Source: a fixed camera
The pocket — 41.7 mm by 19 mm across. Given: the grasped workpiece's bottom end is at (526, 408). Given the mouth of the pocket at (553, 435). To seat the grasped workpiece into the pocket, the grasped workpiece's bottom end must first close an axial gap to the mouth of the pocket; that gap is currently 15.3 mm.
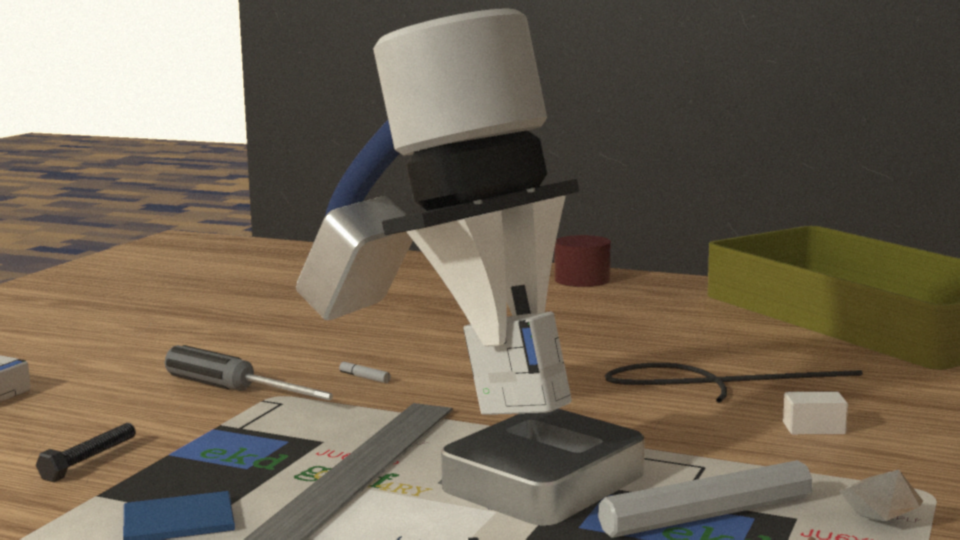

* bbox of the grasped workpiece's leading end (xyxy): [481, 402, 572, 414]
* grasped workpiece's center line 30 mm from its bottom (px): (511, 340)
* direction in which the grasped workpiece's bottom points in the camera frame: [0.21, 0.98, 0.06]
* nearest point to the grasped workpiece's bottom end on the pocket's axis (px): (553, 402)
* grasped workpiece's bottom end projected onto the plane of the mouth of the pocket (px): (526, 442)
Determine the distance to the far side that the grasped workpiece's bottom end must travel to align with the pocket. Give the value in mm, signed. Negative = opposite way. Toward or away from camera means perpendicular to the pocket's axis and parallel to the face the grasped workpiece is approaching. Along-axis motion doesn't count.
+8
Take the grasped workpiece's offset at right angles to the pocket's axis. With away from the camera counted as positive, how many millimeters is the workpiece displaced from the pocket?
-8 mm
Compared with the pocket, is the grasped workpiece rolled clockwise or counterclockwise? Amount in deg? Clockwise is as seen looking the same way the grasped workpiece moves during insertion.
0 deg
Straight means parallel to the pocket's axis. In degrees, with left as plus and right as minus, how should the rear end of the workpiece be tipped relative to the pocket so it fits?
-12°
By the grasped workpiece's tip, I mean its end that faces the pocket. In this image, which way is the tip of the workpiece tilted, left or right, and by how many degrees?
Right, 12 degrees
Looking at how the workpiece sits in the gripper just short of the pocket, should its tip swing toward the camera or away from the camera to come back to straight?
Its tip should swing 10° away from the camera.
